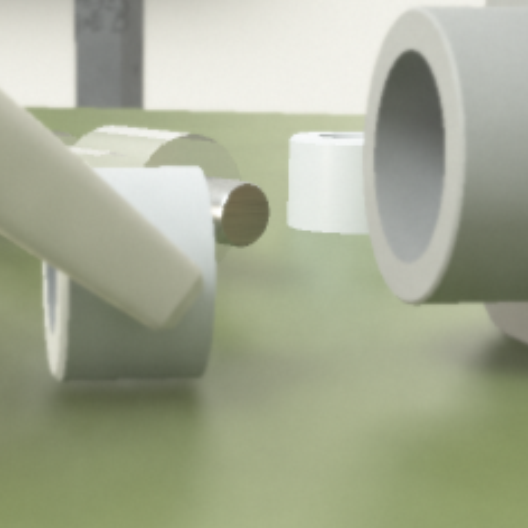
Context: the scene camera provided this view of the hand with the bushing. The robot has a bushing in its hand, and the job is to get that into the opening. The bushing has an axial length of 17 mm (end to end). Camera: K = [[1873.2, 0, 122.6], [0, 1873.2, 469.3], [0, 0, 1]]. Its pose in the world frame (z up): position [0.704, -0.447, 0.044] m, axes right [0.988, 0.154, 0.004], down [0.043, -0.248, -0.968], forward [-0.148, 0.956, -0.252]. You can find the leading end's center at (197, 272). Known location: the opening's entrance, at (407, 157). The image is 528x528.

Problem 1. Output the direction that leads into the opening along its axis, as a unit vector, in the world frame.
[0.94, 0.34, 0.00]
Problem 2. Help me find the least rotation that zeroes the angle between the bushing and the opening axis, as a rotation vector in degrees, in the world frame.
[0, 0, 4]
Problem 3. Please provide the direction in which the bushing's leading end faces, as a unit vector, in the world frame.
[0.96, 0.28, 0.00]
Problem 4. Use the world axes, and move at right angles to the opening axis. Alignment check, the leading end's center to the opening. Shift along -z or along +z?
+z
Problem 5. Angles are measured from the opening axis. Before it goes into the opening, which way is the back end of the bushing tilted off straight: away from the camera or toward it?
The back end is tilted 3.7° away from the camera.
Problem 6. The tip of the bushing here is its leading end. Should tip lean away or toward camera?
away
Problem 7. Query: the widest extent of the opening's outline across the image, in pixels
214
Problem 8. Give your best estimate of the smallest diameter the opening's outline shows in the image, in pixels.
71
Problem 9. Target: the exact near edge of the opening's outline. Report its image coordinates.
(445, 153)
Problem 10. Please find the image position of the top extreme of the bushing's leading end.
(196, 166)
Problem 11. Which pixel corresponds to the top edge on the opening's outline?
(407, 49)
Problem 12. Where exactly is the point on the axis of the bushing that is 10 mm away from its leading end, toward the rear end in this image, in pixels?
(109, 274)
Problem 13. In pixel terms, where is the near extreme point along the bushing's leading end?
(215, 275)
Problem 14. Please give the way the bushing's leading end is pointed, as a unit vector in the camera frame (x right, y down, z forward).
[0.99, -0.03, 0.12]
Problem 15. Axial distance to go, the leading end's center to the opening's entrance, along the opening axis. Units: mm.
25.3 mm
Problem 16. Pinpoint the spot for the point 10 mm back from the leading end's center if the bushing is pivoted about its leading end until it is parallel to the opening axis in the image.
(110, 275)
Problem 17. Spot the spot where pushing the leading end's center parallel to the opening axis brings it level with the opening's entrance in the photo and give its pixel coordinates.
(411, 267)
